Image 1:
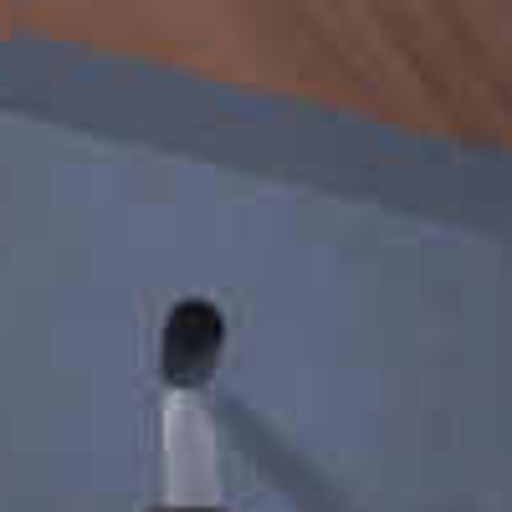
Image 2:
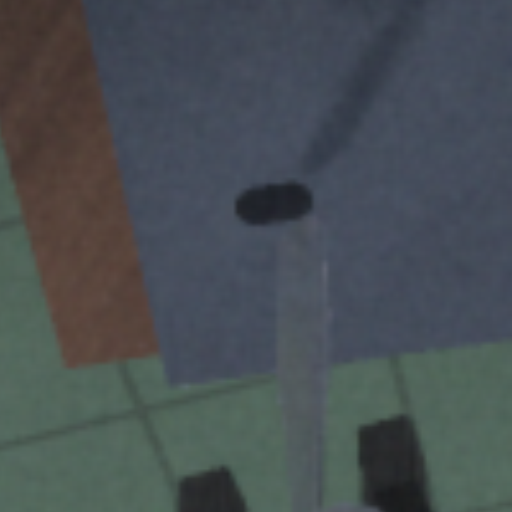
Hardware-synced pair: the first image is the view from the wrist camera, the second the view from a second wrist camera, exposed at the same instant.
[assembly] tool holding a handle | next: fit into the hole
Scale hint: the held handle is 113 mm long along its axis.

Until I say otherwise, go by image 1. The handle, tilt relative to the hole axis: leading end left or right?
left
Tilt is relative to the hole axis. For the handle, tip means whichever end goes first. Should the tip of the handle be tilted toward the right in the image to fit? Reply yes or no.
yes
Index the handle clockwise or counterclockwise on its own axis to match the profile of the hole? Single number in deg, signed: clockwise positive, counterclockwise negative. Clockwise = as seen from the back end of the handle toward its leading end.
41
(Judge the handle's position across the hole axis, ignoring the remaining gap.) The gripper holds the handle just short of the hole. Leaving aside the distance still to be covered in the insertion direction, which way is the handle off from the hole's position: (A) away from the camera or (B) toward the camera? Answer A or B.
A
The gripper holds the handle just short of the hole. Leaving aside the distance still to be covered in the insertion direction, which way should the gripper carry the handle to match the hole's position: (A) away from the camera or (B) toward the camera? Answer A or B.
B
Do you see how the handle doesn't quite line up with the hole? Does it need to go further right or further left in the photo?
It needs to go further left.
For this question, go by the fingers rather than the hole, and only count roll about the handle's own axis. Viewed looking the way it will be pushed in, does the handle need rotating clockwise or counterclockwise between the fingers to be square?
clockwise
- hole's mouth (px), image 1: (191, 346)
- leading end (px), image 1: (191, 408)
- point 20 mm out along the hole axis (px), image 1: (165, 411)
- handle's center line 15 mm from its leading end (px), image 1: (191, 459)
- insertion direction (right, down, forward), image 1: [0.11, -0.38, 0.92]
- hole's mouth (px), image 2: (274, 204)
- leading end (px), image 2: (300, 227)
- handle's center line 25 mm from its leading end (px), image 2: (302, 312)
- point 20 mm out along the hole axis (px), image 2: (284, 280)
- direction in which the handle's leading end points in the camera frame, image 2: [0.00, -0.62, 0.78]
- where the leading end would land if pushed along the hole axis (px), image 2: (294, 189)
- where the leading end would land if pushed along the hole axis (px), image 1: (203, 374)
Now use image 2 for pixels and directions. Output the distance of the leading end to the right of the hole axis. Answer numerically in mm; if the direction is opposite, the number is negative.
3
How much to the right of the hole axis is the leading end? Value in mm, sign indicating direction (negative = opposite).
3
